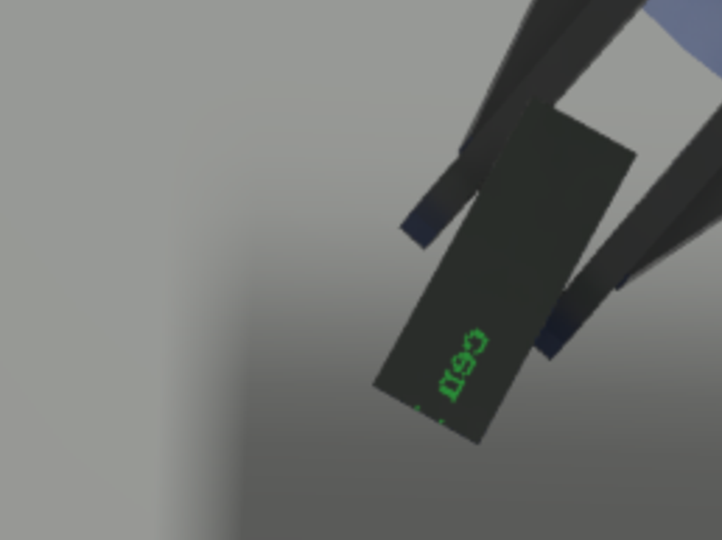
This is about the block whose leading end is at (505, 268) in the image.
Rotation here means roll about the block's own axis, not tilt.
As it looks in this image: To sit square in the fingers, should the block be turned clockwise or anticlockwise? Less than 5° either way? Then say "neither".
Clockwise
